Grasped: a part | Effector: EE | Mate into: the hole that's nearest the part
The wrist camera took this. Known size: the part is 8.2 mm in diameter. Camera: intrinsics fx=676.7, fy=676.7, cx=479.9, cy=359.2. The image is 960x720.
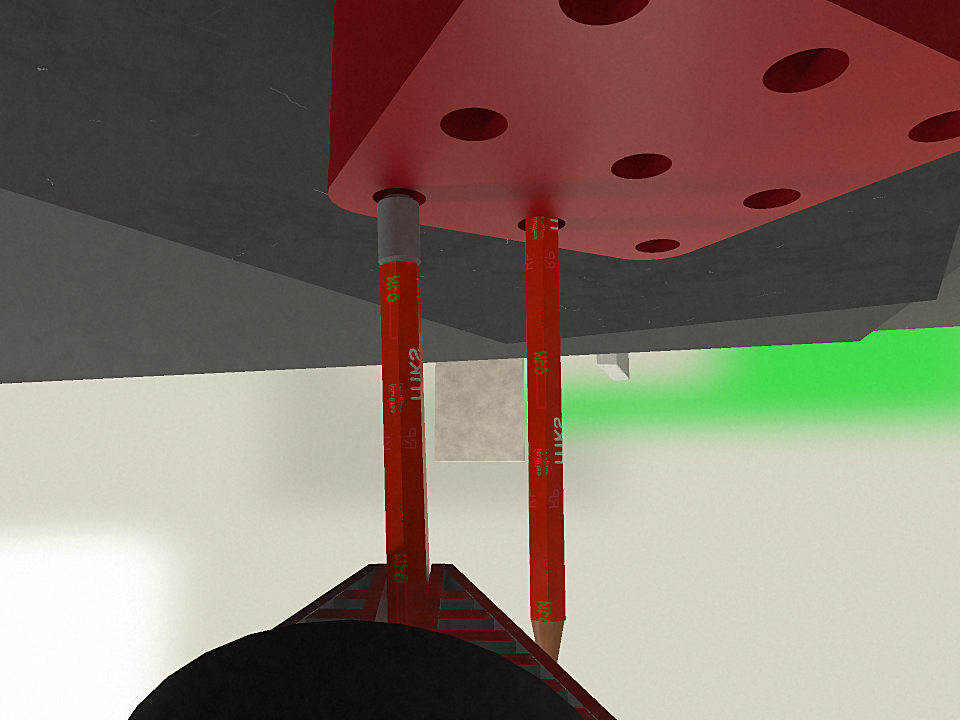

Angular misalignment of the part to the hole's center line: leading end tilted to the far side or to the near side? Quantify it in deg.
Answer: Far side, 1°
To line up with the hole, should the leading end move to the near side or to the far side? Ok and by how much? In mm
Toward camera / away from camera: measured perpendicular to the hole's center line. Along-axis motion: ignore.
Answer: Far side, 2 mm
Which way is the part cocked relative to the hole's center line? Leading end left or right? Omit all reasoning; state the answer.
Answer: Left
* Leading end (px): x=398, y=200
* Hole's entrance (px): x=399, y=198
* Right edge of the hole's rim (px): x=426, y=199
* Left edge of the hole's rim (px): x=372, y=197
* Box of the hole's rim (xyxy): [372, 187, 426, 208]
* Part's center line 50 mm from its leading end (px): x=405, y=457
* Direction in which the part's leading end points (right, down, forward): [-0.05, -0.98, 0.17]
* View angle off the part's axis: 67°
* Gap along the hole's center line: 1 mm
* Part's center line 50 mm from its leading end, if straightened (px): x=393, y=457
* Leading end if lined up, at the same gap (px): x=399, y=204
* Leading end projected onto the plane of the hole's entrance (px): x=398, y=194
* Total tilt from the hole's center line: 3°
